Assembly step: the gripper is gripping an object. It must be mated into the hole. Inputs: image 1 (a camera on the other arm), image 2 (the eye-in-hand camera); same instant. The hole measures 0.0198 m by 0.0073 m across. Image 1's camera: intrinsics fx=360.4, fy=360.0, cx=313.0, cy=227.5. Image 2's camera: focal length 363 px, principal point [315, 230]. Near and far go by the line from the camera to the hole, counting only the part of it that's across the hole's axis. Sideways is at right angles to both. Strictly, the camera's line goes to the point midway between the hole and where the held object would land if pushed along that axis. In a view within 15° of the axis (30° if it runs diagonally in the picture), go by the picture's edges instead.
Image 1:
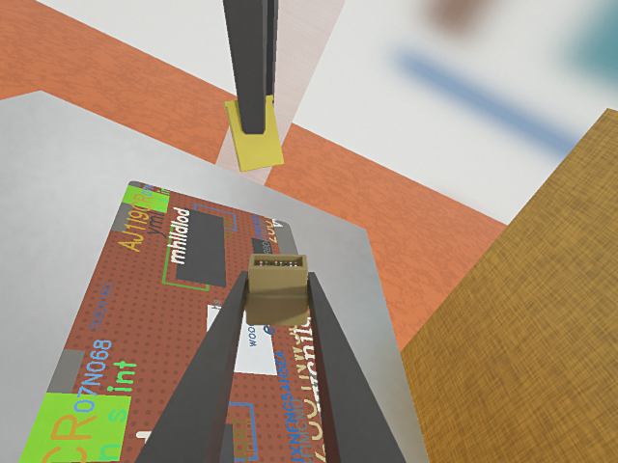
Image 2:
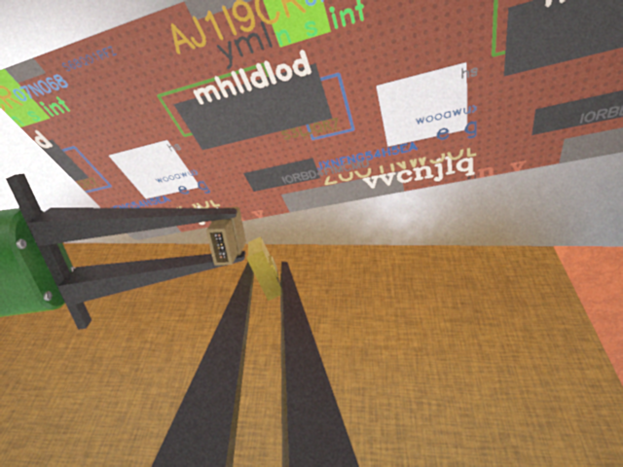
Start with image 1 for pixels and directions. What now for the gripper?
Swing the object's tail end 12° right and 15° to the near side, pivoting on its tip. Roll it 17° clockwise, as seen from its tail end. Shift the object 7 mm right and 32 mm to the near side. Then push it straight in.

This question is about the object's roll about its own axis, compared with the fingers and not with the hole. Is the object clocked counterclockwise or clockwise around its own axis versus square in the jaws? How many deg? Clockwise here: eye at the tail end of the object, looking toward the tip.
counterclockwise, 27°

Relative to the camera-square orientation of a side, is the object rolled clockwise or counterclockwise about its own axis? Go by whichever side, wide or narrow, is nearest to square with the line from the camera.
counterclockwise
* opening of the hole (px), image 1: [278, 260]
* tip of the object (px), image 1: [261, 167]
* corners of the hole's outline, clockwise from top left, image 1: [254, 255], [302, 256], [303, 266], [253, 265]
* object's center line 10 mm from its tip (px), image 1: [257, 145]
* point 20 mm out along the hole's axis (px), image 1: [279, 216]
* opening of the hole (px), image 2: [219, 247]
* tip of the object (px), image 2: [263, 256]
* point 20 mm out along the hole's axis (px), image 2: [207, 266]
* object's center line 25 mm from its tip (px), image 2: [265, 272]
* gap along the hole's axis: 28 mm
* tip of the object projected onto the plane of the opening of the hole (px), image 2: [272, 231]
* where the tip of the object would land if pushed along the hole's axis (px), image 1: [261, 223]

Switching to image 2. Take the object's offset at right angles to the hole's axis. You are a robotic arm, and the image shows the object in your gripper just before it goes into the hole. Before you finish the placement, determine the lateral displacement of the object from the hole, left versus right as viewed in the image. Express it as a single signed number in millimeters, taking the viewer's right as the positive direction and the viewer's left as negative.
+22 mm
